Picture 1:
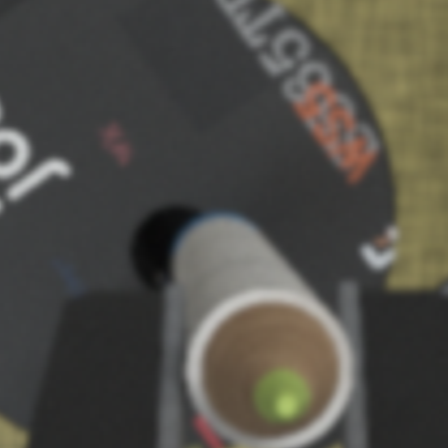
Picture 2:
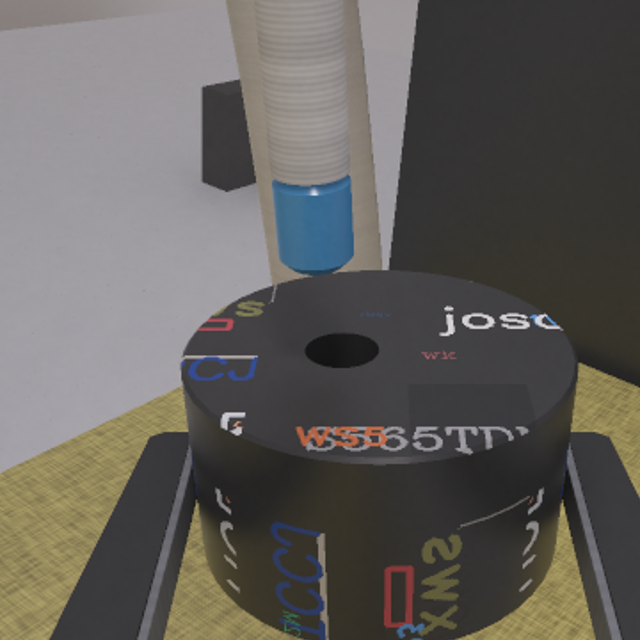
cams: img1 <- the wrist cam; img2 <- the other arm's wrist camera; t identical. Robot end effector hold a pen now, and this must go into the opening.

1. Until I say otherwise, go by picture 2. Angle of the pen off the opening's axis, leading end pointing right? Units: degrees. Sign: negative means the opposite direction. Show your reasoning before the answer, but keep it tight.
Leading end at (317, 262)
20 mm back along its center line: (302, 59)
If it were straight, that would be at (309, 57)
The difference has a component of 6.4 px left
At about 11.07 px/mm, that's 6.4 / 11.07 = 0.6 mm
Its rear end leans asin(0.6 / 20) = 2° that way, so its leading end points right
So: 2

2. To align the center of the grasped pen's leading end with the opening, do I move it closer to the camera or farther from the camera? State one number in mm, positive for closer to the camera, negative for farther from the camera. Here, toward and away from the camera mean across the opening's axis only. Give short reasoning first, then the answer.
Leading end at (317, 262), opening at (342, 349)
Gap along the axis ≈ 11.8 mm
Pushed straight in, it lands at (320, 364)
Its miss has a component of 13.8 px closer to the camera
Scale that way ≈ 4.34 px/mm
Offset = 13.8 / 4.34 = 3.2 mm
So: -3.2

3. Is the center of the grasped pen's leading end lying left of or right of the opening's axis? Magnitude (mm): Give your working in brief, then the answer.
Leading end at (317, 262), opening at (342, 349)
Gap along the axis ≈ 11.8 mm
Pushed straight in, it lands at (320, 364)
Its miss has a component of 21.6 px left
Scale that way ≈ 9.05 px/mm
Offset = 21.6 / 9.05 = 2.4 mm
So: 2.4 mm left
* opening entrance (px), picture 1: (177, 251)
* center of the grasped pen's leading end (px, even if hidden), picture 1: (220, 258)
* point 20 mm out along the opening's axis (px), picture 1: (168, 267)
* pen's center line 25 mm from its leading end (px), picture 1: (229, 280)
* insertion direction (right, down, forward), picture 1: [-0.02, -0.08, 1.00]
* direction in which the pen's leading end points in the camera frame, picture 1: [-0.07, -0.08, 0.99]
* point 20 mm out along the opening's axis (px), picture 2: (337, 174)
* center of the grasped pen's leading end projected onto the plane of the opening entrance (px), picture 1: (222, 250)
